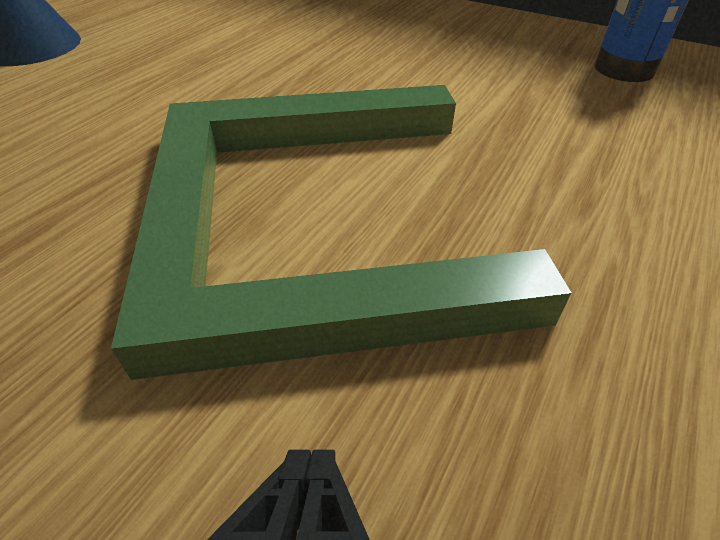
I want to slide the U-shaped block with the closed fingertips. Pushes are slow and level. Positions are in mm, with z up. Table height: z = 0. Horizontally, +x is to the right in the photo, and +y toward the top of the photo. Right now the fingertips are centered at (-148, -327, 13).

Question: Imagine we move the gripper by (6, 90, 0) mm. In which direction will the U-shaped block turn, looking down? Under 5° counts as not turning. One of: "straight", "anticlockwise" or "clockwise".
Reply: anticlockwise

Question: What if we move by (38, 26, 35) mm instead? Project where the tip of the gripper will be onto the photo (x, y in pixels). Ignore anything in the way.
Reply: (447, 328)

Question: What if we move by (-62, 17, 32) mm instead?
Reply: (75, 359)

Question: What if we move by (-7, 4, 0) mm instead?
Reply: (290, 459)

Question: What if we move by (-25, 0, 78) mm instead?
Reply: (136, 292)

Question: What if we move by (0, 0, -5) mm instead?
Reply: (312, 478)
